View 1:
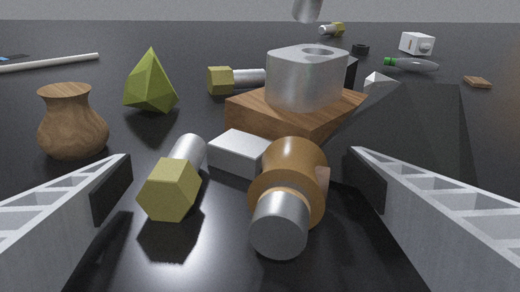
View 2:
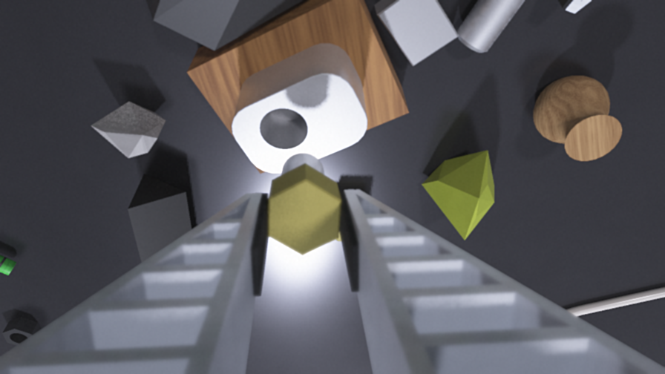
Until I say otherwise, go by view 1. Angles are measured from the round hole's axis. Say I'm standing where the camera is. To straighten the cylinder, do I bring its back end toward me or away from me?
Away
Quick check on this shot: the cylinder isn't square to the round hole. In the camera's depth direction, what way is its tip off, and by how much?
Away from the camera, 19°
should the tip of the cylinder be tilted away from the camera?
no
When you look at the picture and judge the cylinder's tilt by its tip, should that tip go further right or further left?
The tip should go further right.
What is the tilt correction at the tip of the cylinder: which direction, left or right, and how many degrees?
Right, 9°
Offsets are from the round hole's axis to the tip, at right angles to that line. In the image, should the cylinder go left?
No
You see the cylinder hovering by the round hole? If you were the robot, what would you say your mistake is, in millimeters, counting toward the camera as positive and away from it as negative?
-2.4 mm
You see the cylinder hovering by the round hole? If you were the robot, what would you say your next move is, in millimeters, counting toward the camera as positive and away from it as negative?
+2.4 mm
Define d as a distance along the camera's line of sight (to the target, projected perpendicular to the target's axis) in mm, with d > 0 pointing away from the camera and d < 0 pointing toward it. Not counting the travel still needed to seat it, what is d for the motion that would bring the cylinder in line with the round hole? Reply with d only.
-2.4
